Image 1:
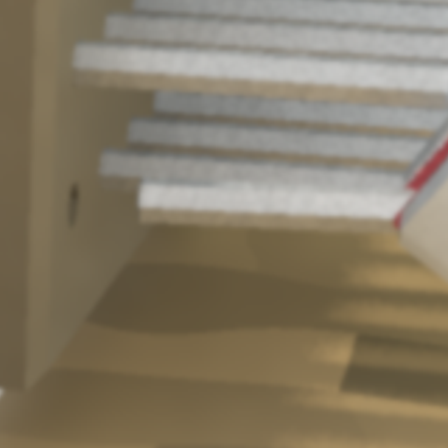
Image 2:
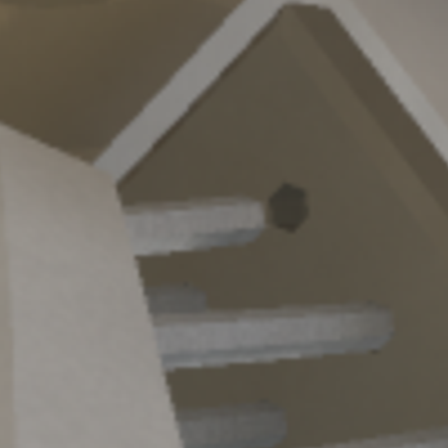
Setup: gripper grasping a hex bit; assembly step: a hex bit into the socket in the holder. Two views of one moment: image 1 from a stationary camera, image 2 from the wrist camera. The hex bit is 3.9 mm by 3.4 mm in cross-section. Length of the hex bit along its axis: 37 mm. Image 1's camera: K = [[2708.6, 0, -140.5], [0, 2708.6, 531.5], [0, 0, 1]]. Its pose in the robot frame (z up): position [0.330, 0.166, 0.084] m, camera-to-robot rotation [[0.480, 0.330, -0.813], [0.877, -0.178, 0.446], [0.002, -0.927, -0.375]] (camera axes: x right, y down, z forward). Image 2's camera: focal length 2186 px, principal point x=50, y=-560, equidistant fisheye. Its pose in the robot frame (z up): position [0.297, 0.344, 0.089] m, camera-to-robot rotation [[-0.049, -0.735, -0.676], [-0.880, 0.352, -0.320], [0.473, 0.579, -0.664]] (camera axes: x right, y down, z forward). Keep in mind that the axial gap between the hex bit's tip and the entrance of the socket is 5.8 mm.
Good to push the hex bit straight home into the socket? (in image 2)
Not yet. Tilt the hex bit's tail end 4 deg toward the top of the picture and 4 deg nearer to the camera, pivoting on its tip. Twist it 3 deg clockwise, as seen from its tail end. Shift the hex bit 1 mm toward the top of the picture. Then push it straight in.

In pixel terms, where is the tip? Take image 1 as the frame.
x=139, y=199

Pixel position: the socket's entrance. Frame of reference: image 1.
x=73, y=204

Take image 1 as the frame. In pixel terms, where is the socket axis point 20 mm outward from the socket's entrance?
x=299, y=222

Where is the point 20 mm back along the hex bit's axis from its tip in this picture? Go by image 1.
x=369, y=210

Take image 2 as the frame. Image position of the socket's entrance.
x=288, y=207

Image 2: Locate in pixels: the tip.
x=249, y=218

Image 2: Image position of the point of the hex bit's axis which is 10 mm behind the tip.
x=165, y=227

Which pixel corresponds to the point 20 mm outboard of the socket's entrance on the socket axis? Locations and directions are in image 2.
x=136, y=206

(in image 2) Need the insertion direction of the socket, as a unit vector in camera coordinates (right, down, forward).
[0.65, 0.27, 0.71]

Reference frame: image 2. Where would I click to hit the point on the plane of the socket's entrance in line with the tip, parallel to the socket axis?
x=290, y=218

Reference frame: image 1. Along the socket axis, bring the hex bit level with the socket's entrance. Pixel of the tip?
x=74, y=194
